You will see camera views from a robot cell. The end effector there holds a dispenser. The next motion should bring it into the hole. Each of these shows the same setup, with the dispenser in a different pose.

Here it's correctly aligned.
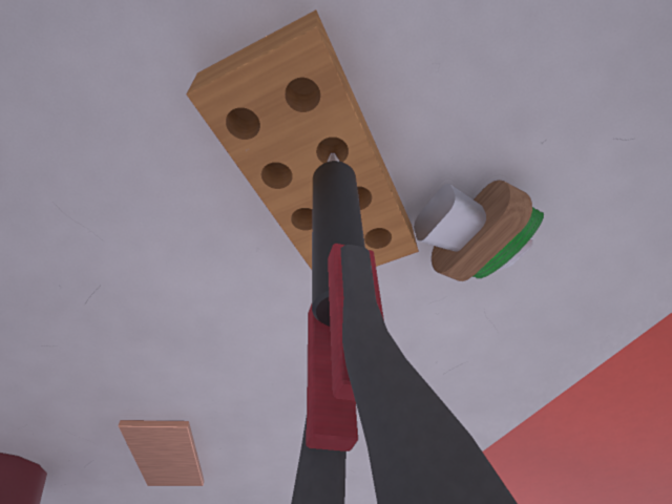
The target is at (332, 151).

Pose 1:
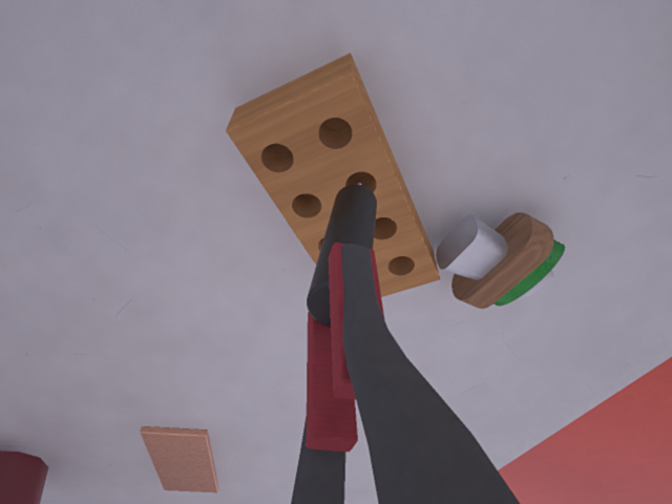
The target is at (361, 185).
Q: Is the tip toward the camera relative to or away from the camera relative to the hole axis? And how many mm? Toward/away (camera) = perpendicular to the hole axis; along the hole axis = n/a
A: Toward, 1.3 mm
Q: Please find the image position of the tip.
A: (359, 185)
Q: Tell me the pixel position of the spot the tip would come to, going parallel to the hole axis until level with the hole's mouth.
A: (359, 182)

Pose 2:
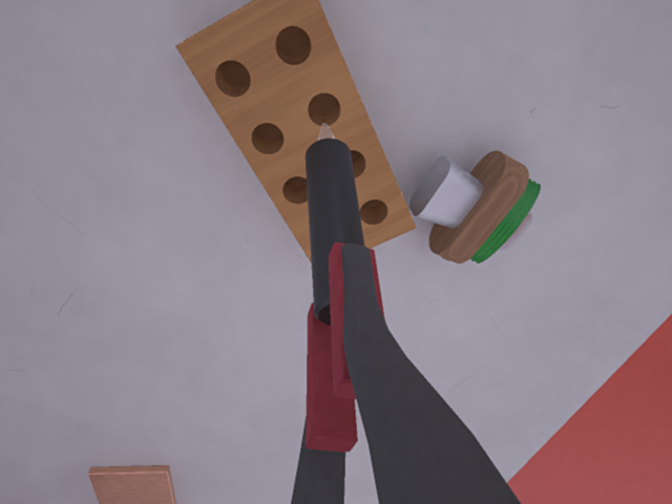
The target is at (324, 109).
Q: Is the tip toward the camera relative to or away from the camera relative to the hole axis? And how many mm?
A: Away, 2.1 mm
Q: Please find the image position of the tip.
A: (324, 125)
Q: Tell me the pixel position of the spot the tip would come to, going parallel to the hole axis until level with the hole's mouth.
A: (322, 116)

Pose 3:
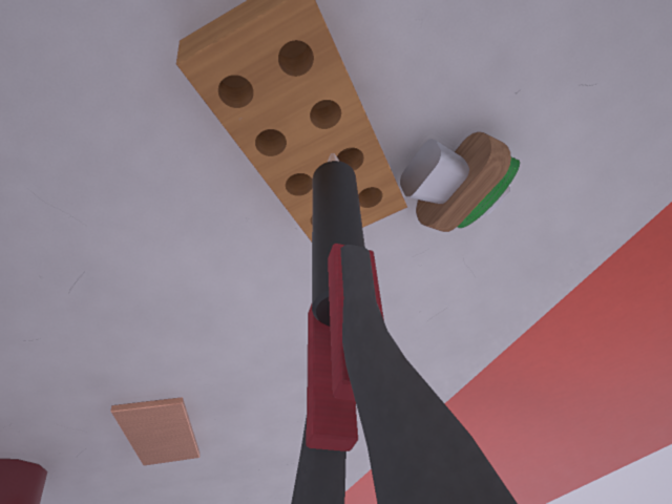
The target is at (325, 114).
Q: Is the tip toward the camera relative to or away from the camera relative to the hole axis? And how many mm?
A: Away, 8.4 mm
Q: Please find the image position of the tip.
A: (332, 155)
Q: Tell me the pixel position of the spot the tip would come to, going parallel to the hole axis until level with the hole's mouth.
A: (326, 134)

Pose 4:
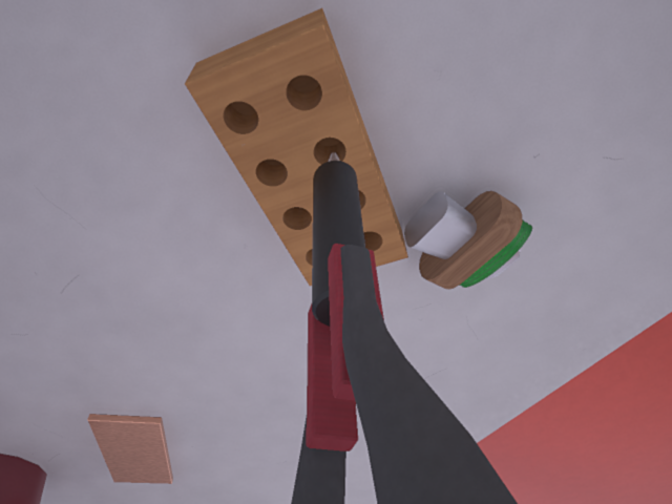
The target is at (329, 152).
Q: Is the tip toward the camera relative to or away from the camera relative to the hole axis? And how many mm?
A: Away, 0.5 mm
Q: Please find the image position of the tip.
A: (333, 154)
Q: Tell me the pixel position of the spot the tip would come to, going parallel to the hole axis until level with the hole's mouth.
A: (333, 153)

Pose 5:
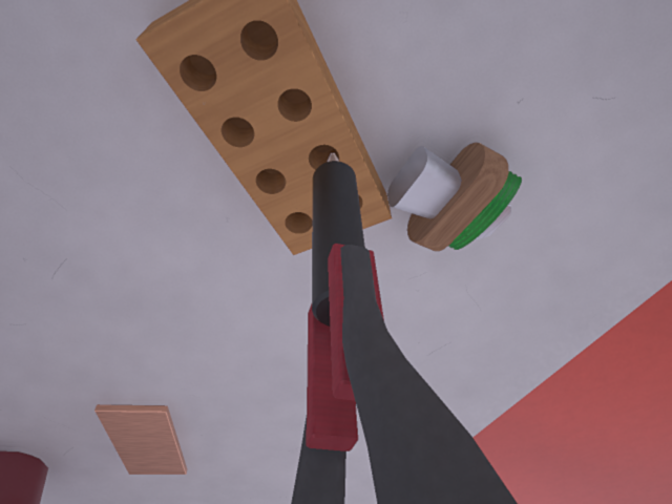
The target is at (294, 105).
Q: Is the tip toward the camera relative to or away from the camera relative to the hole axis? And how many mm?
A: Away, 16.3 mm
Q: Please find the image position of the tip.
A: (332, 155)
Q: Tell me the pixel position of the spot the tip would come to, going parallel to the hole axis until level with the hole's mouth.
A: (332, 145)

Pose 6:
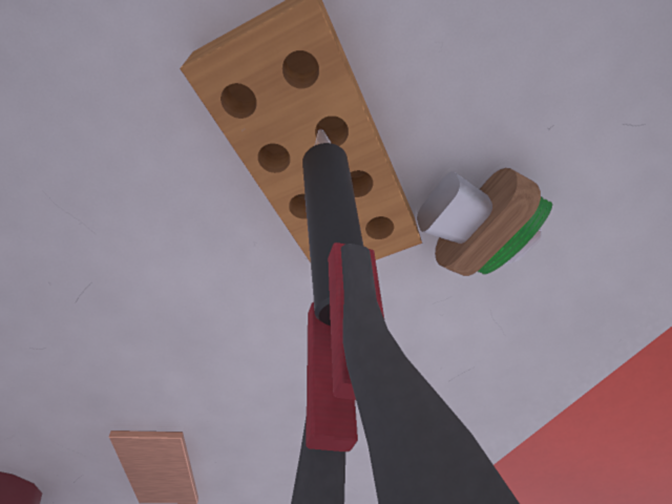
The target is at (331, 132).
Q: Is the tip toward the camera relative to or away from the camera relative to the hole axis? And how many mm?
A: Toward, 1.6 mm
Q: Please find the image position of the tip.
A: (321, 131)
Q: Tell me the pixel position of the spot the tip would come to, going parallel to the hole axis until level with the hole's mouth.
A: (320, 128)

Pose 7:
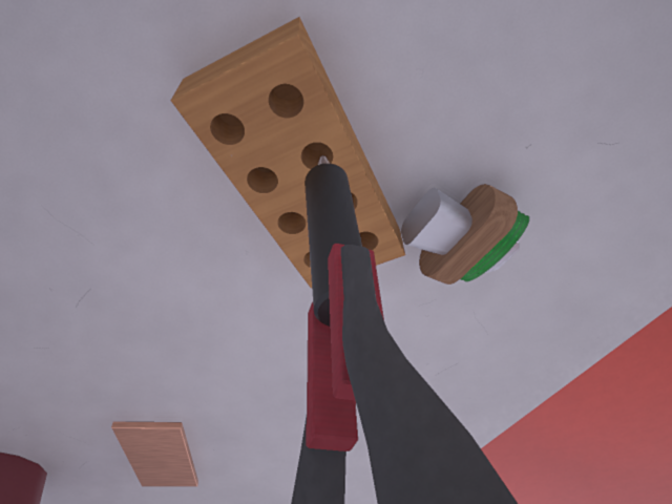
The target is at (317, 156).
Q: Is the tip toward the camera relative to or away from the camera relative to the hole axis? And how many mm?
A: Toward, 1.0 mm
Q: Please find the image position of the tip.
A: (323, 158)
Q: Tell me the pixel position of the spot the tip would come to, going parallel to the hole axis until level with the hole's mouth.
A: (322, 154)
